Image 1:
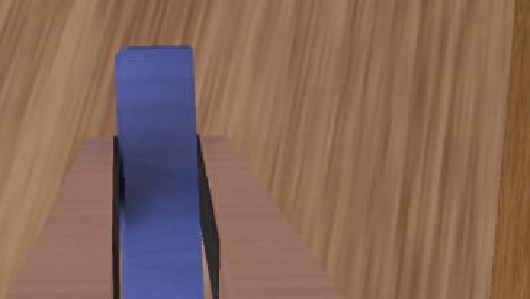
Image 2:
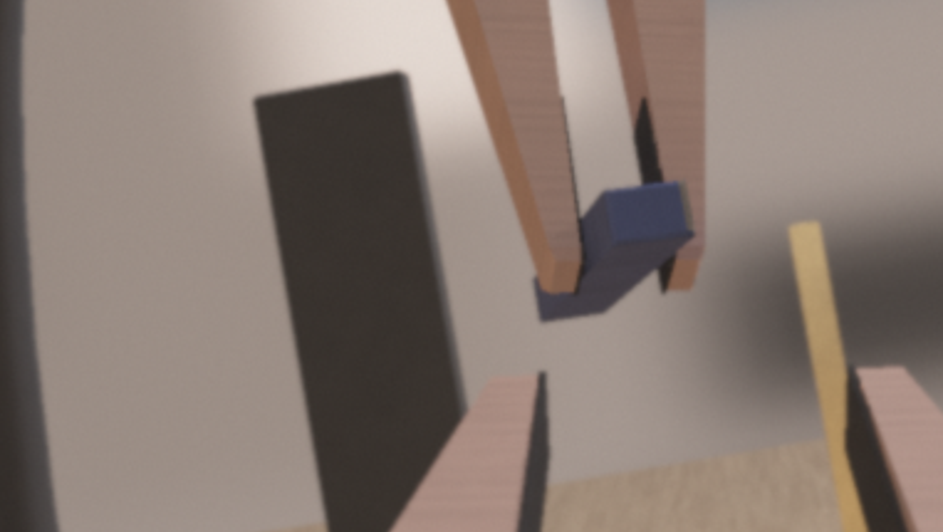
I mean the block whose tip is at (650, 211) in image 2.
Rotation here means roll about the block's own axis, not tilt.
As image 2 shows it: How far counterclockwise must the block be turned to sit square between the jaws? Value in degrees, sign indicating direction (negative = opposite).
-7.5
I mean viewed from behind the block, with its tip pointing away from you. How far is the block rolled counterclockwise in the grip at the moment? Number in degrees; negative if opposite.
-7.5
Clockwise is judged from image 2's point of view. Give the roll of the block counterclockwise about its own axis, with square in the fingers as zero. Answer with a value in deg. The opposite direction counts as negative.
7.5
